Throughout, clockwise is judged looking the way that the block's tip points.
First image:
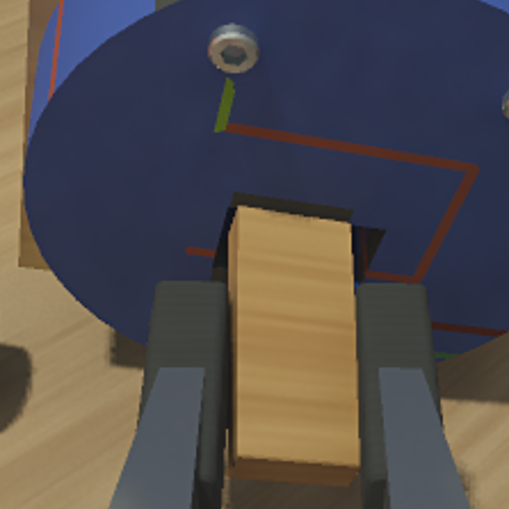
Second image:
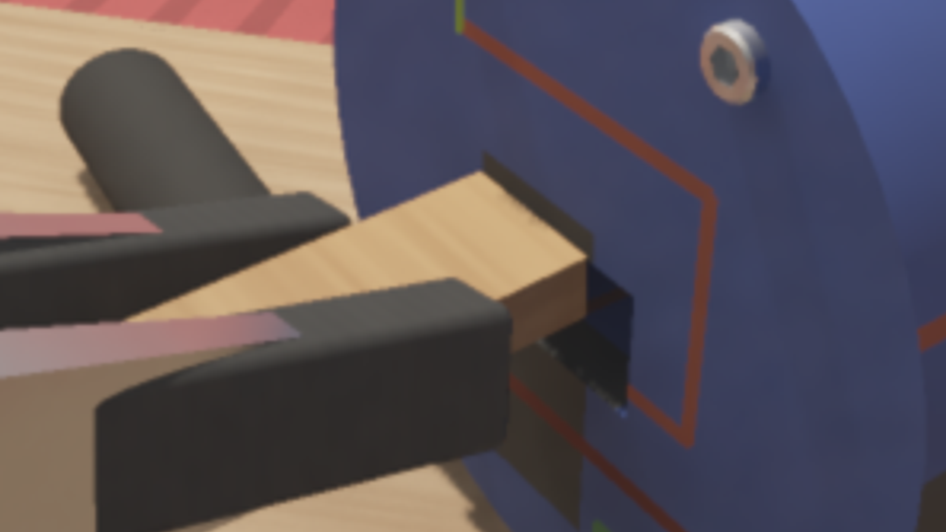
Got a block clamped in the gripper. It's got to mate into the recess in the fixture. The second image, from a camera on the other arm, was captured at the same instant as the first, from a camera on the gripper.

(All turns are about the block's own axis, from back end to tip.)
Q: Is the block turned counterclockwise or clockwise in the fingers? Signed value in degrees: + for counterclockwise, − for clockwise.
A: -14
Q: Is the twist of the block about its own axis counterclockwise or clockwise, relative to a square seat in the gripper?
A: clockwise
